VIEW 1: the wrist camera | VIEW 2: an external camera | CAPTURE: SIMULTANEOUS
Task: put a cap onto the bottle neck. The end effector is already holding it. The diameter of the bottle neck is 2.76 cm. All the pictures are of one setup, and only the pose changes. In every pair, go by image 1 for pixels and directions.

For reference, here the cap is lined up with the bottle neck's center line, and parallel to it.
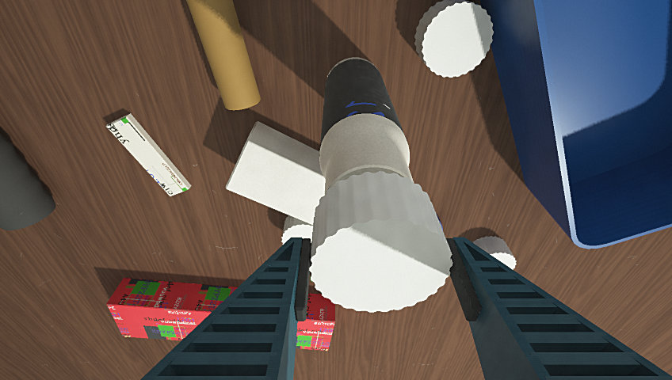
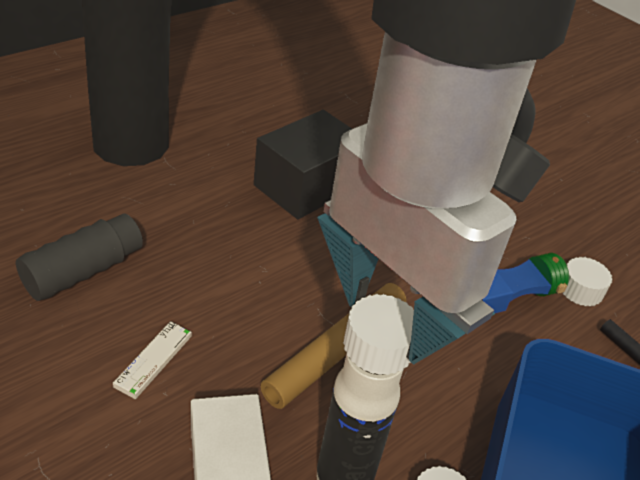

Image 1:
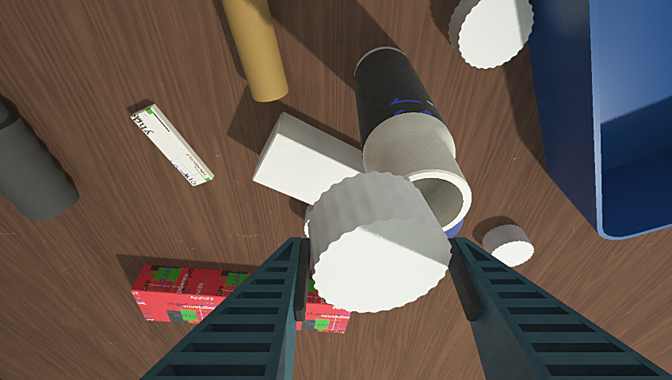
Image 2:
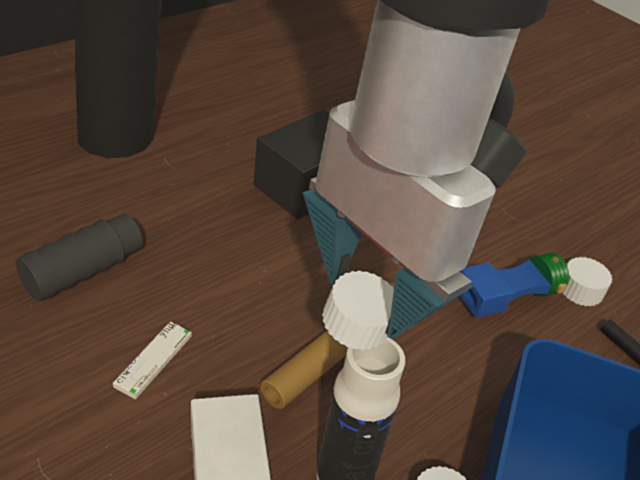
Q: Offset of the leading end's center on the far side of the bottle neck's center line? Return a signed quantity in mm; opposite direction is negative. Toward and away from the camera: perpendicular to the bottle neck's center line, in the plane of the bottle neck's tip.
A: -6.1
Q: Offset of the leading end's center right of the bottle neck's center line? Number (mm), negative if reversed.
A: -16.5
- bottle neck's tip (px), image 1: (424, 207)
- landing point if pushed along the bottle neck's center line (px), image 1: (365, 204)
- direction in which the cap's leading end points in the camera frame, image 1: [-0.14, -0.59, 0.80]

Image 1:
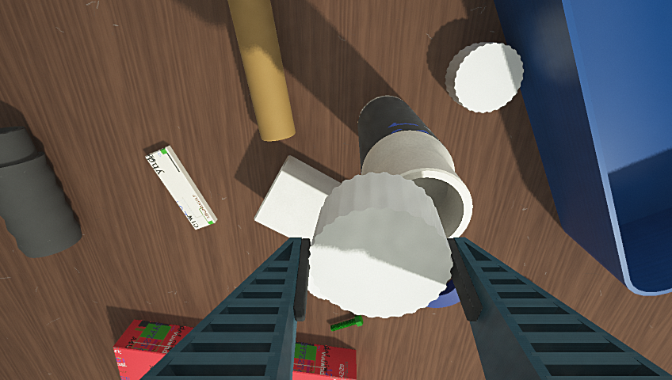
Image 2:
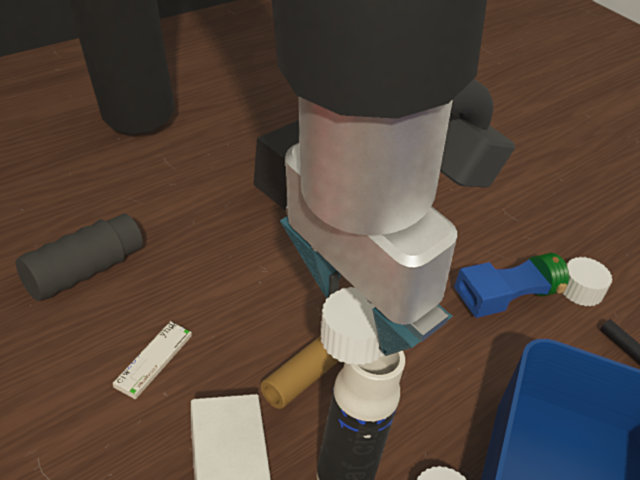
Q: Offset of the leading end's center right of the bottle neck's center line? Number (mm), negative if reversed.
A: -12.8
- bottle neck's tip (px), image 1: (422, 214)
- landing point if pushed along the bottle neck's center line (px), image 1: (376, 220)
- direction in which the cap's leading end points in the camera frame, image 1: [0.10, -0.47, 0.88]

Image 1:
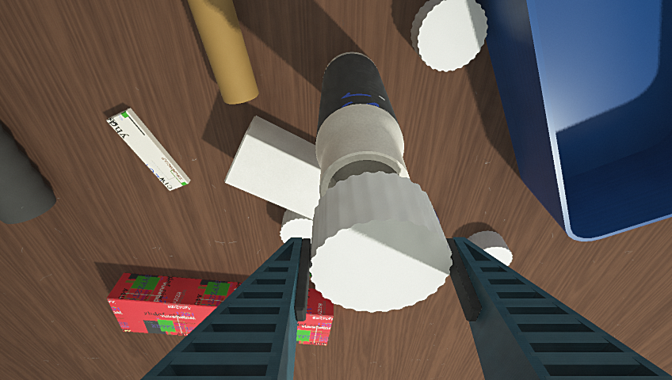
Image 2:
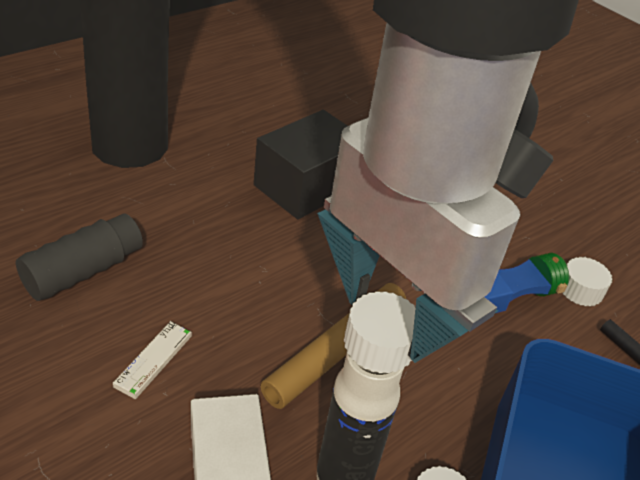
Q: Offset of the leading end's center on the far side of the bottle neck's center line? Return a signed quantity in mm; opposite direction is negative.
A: 1.9
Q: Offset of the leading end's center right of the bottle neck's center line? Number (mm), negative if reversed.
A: 1.0
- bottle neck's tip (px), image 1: (364, 192)
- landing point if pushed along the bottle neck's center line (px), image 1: (368, 196)
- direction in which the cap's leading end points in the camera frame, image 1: [-0.01, -0.60, 0.80]

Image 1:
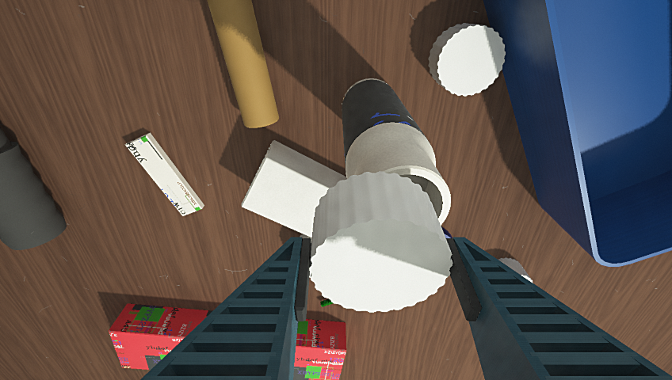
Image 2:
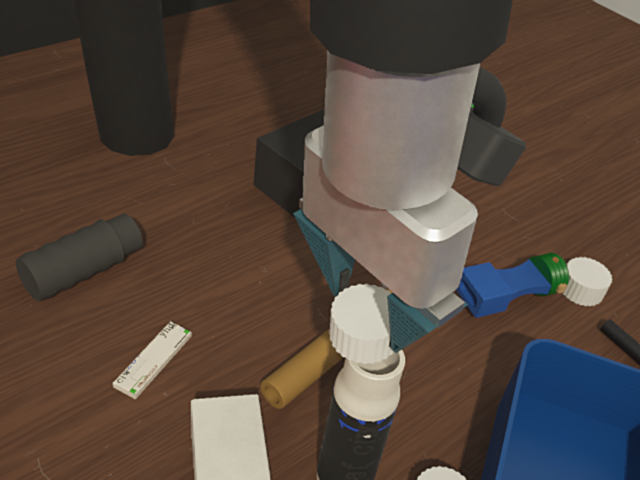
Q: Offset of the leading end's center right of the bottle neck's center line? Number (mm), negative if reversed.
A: -9.2
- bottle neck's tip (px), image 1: (403, 208)
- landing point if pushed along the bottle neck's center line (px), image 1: (370, 209)
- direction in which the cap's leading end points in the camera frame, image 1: [0.00, -0.59, 0.81]

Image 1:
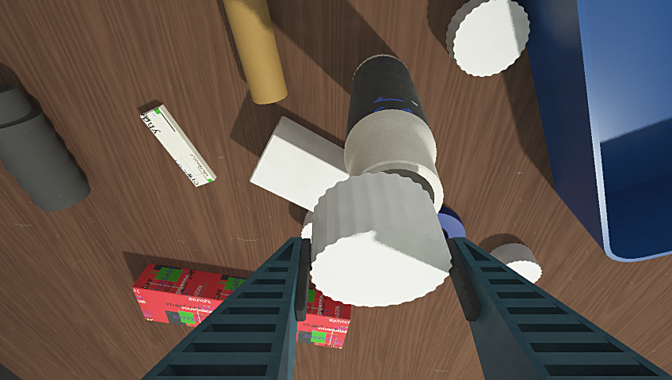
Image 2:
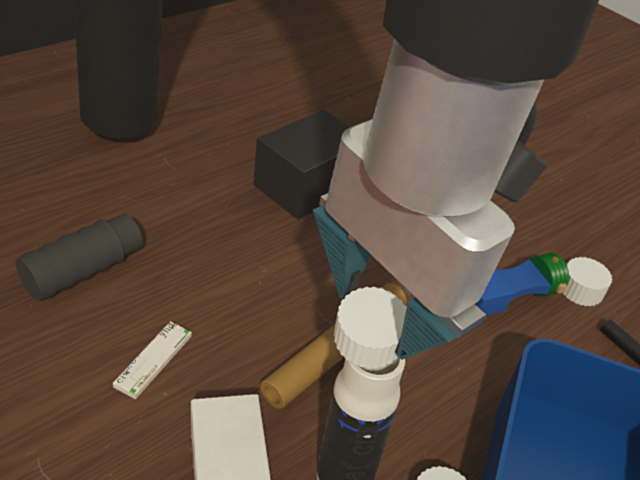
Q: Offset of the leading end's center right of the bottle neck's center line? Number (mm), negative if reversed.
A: -6.5
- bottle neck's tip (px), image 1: (394, 201)
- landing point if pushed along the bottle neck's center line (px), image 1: (372, 201)
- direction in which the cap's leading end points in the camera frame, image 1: [-0.02, -0.68, 0.73]
